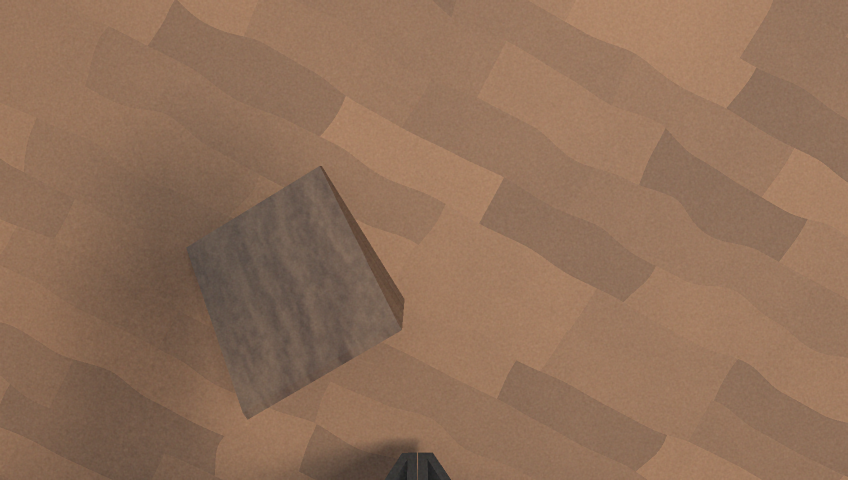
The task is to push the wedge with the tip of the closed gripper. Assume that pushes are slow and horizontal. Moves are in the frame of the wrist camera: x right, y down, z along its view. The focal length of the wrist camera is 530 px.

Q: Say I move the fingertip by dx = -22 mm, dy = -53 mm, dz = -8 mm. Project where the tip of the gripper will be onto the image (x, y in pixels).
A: (331, 279)

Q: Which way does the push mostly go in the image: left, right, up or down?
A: up

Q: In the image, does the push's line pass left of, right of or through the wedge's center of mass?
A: Right of it

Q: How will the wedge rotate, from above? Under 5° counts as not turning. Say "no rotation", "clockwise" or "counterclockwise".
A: counterclockwise
